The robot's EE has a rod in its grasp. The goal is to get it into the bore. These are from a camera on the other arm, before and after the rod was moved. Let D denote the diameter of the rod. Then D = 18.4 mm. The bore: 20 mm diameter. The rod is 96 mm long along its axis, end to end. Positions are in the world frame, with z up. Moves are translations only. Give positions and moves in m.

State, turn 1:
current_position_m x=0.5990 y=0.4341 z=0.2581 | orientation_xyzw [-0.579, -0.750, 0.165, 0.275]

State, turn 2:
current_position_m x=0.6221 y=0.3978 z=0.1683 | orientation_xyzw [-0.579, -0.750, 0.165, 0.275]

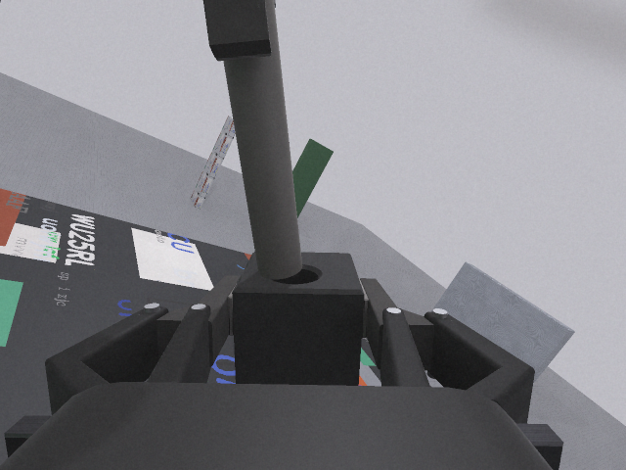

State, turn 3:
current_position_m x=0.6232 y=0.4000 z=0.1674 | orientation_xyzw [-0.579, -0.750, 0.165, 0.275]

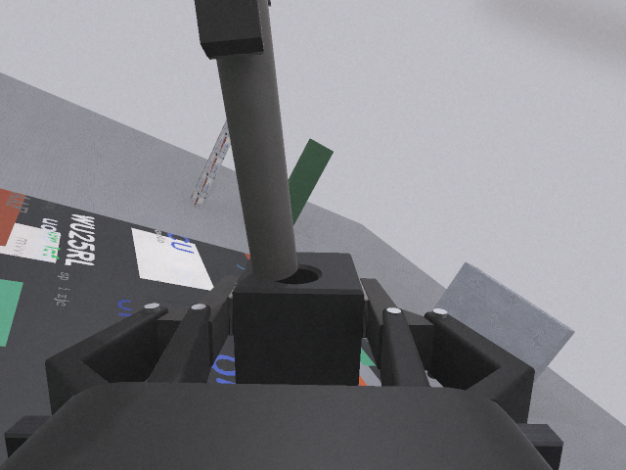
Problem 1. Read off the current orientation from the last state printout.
[-0.579, -0.750, 0.165, 0.275]
